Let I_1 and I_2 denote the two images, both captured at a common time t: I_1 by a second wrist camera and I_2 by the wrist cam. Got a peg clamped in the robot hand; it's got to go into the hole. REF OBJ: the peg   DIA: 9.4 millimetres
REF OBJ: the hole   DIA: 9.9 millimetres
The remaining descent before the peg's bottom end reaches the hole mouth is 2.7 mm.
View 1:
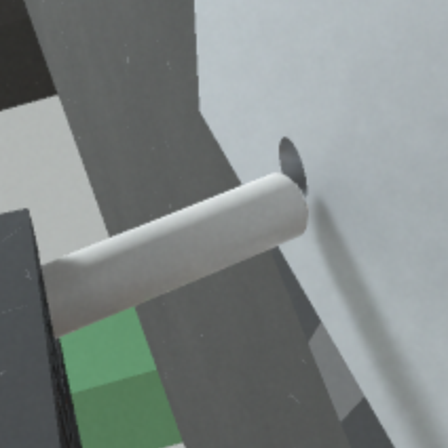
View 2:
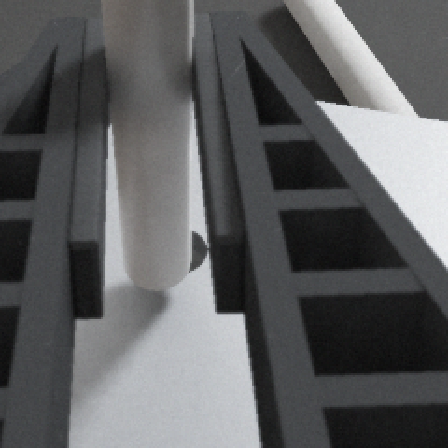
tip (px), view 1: [289, 203]
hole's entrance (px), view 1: [292, 171]
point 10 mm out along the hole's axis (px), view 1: [223, 190]
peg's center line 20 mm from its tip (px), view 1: [163, 255]
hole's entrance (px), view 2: [173, 250]
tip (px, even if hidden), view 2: [157, 262]
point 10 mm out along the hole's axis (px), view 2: [170, 197]
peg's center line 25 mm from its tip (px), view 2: [153, 159]
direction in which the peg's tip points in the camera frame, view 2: [0.03, 0.65, 0.76]
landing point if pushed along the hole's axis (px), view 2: [158, 276]
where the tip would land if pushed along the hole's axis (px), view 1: [308, 198]
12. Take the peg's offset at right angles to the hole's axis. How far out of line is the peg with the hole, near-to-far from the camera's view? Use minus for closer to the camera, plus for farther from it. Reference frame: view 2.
-5.0 mm
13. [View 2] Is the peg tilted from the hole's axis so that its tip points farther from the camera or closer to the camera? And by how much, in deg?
16° farther
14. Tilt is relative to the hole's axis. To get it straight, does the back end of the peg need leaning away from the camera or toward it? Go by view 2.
Away from the camera
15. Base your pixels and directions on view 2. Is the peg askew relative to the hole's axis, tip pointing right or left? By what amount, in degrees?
1° left
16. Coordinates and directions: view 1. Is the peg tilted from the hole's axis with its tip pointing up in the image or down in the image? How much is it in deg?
5° up
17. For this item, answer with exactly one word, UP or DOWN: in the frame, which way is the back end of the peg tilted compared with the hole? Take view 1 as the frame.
DOWN
